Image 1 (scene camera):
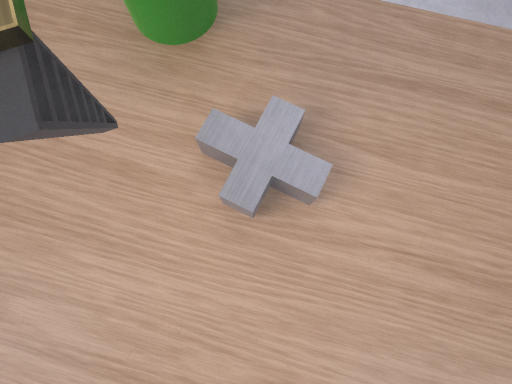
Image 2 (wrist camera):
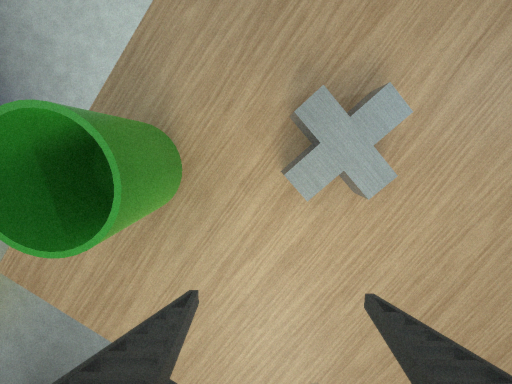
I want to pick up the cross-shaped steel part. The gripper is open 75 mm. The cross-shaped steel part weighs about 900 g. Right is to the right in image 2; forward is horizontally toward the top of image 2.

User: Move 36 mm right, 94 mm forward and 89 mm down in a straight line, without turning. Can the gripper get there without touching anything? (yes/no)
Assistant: no
